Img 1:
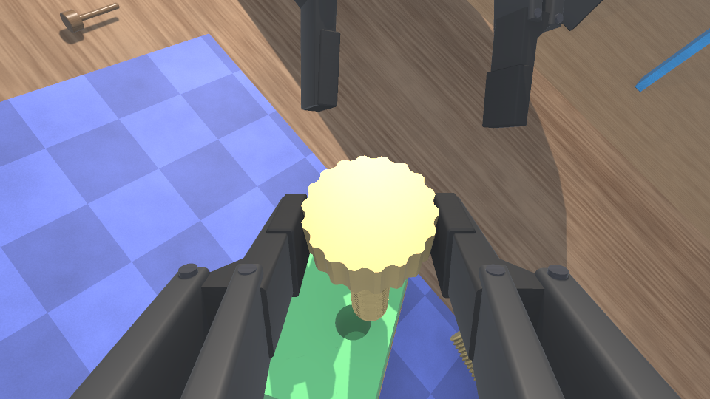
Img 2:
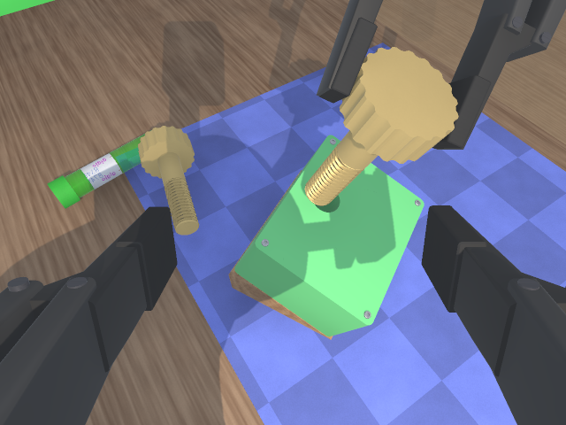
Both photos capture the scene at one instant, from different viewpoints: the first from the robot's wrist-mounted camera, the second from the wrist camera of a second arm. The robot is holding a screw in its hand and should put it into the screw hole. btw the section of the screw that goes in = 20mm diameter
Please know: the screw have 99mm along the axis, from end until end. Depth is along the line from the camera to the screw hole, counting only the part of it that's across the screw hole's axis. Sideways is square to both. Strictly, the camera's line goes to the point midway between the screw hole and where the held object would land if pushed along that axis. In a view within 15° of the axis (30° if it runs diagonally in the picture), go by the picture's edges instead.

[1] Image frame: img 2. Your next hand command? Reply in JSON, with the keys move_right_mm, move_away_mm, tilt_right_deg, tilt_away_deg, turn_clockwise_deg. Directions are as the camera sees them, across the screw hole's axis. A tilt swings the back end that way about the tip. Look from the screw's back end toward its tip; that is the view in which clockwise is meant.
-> {"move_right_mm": 6.2, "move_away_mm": 9.6, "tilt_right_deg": 0, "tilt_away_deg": 0, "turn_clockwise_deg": 0}
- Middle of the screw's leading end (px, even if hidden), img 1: (369, 304)
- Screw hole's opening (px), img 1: (353, 322)
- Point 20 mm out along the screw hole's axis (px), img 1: (351, 310)
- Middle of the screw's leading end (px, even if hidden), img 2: (318, 192)
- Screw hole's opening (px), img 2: (326, 198)
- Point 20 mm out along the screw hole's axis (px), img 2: (339, 185)
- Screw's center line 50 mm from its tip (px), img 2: (356, 151)
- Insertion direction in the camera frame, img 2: [-0.32, 0.39, 0.87]
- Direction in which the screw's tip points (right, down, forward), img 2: [-0.32, 0.39, 0.87]
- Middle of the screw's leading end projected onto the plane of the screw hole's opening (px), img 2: (311, 200)
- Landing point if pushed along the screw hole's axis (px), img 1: (369, 311)
